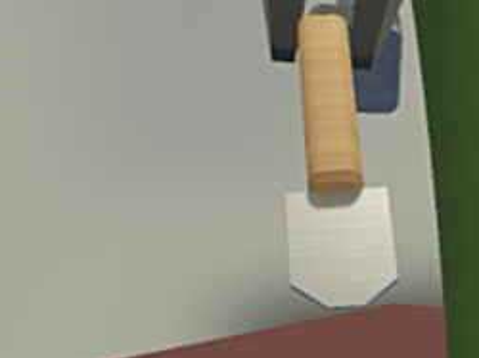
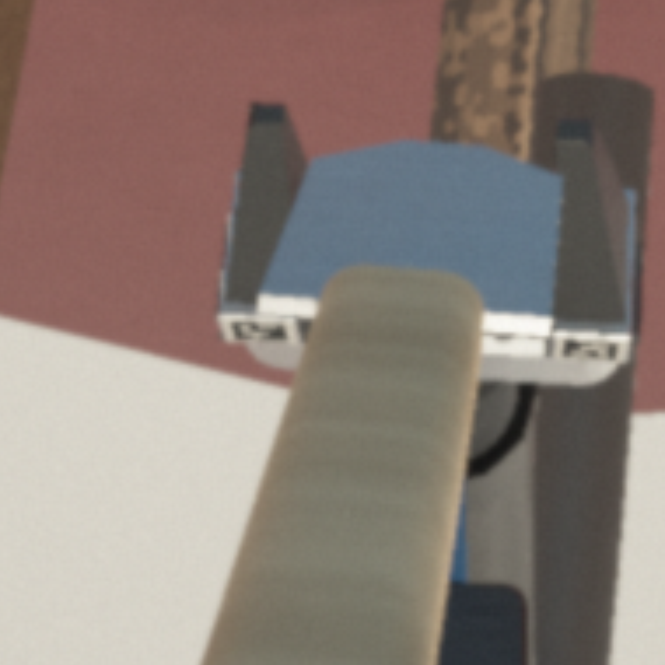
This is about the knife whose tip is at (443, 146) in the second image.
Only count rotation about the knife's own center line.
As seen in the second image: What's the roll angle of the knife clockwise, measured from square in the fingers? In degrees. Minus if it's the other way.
+5.0
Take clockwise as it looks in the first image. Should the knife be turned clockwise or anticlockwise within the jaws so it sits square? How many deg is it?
5.0 degrees clockwise
